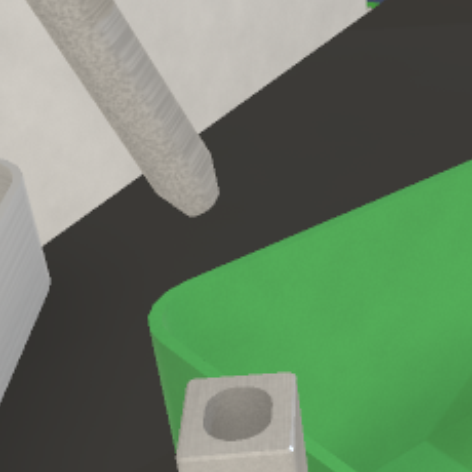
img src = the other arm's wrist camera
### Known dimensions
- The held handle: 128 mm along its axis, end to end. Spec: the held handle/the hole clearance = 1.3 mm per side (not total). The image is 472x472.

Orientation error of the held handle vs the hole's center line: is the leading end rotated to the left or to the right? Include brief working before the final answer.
Leading end at [203, 203]
20 mm back along its center line: [98, 43]
If it were straight, that would be at [173, 26]
The difference has a component of 77.6 px to the left
At about 10.49 px/mm, that's 77.6 / 10.49 = 7.4 mm
Its top leans asin(7.4 / 20) = 22° that way, so its leading end points to the right
Final answer: Right

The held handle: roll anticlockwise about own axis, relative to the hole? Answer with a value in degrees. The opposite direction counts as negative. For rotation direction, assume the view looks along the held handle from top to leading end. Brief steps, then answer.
Across its leading end, its midline runs from [190, 206] to [216, 199]
Matched to the hole, that would run from [189, 208] to [217, 197]
So it's rolled about 15° clockwise
Final answer: -15
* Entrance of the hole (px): [238, 412]
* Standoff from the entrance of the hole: 29.3 mm
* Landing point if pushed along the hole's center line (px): [238, 411]
